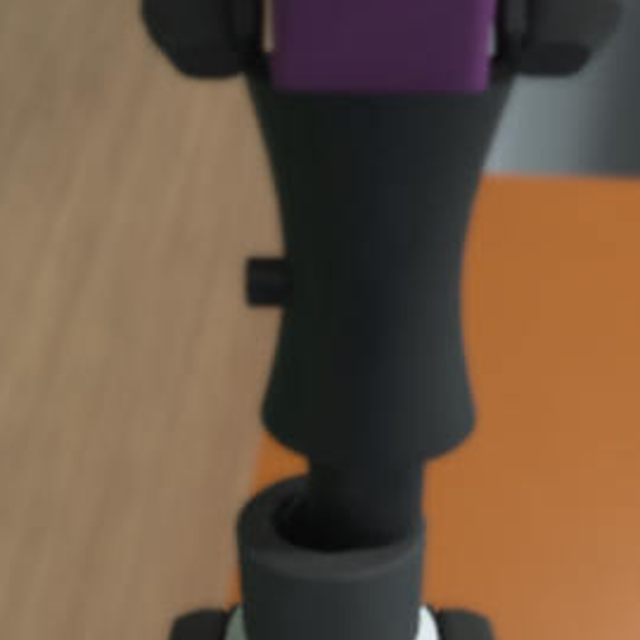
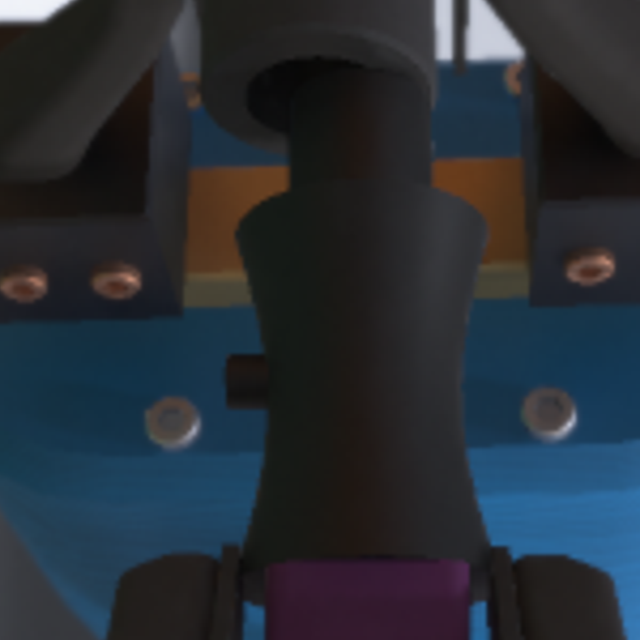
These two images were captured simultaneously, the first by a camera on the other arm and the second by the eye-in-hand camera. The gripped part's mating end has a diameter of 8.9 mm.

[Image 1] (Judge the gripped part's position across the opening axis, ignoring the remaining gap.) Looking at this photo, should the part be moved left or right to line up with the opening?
It should be moved left.
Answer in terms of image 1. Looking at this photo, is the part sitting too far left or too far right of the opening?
It's sitting too far right.
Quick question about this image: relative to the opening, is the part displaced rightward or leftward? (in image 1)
It's displaced rightward.
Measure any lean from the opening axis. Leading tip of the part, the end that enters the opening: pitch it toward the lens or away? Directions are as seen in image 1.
Toward the lens
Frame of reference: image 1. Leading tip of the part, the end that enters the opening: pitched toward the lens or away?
Away
